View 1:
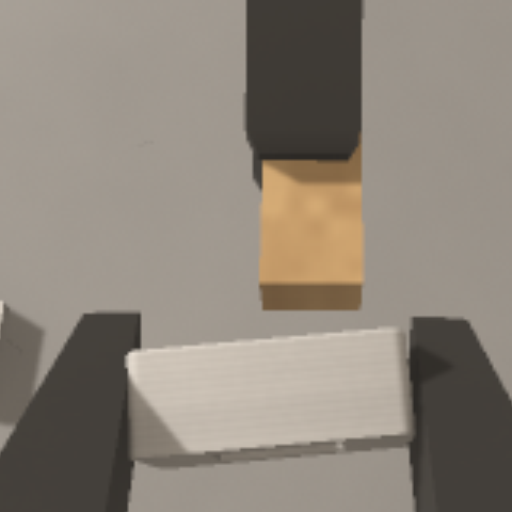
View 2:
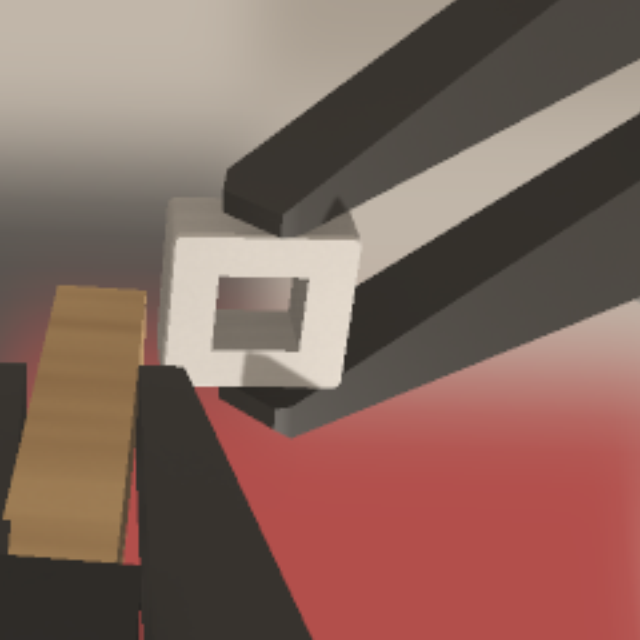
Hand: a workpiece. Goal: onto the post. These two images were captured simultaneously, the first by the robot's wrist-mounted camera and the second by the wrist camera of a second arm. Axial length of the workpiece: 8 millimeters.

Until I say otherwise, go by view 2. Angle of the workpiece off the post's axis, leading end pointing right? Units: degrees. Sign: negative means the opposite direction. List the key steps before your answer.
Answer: Leading end at [259, 314]
10 mm back along its center line: [247, 263]
If it were straight, that would be at [257, 270]
The difference has a component of 10.3 px left
At about 8.27 px/mm, that's 10.3 / 8.27 = 1.2 mm
Its rear end leans asin(1.2 / 10) = 7° that way, so its leading end points right
So: 7
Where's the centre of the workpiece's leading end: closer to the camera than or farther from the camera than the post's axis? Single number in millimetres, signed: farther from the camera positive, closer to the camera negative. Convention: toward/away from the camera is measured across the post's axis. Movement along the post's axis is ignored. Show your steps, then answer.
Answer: View 2: leading end at [259, 314], post at [101, 326]
View 1: leading end at [272, 353], post at [311, 297]
Let g be the gap along the axis, d the offset away from view 2's camera, and s the offset to the right in view 2
s ≈ 17.5 mm
In view 2 it looks 4.3 mm out along the axis: 0.54 g - 0.84 d + 0.09 s = 4.3
In view 1 it looks 4.5 mm out along the axis: 0.97 g - 0.26 s = 4.5
Solving: g = 9.3 mm, d = 2.8 mm
So: 2.8
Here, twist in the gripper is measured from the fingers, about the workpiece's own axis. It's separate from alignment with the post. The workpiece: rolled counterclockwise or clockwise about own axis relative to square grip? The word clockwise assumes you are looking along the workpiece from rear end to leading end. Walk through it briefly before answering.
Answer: Across its leading end, its midline runs from [167, 313] to [351, 316]
Square in the fingers, that would run from [166, 317] to [351, 312]
So it's rolled about 3° counterclockwise
So: Counterclockwise
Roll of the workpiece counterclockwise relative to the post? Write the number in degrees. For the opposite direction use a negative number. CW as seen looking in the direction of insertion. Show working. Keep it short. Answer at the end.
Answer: Across its leading end, its midline runs from [167, 313] to [351, 316]
Matched to the post, that would run from [166, 315] to [351, 314]
So it's rolled about 2° counterclockwise
So: 2
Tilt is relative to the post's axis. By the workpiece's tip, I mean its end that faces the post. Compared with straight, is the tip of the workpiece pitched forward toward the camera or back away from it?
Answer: The tip is pitched back away from the camera.
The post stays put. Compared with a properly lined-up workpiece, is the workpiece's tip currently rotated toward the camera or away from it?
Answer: The tip is rotated 5° away from the camera.
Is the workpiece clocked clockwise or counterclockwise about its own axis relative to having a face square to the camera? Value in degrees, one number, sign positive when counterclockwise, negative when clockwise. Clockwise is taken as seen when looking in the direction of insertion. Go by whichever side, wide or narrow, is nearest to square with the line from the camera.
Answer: 16
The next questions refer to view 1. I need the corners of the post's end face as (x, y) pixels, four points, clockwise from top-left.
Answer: [259, 283], [362, 283], [360, 310], [262, 309]
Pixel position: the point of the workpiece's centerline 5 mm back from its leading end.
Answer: [276, 417]
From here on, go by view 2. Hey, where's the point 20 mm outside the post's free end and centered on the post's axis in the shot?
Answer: [115, 237]
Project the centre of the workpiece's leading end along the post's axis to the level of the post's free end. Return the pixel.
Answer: [261, 360]
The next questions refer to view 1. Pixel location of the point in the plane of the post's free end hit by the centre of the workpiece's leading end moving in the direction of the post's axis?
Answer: [275, 242]
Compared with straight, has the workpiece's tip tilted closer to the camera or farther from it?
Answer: Closer to the camera.
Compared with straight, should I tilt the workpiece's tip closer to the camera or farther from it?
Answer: Farther from the camera.
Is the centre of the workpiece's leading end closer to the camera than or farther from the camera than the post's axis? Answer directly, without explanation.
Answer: Closer
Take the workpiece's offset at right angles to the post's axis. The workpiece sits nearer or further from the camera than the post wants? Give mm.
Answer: Nearer, 17.4 mm.
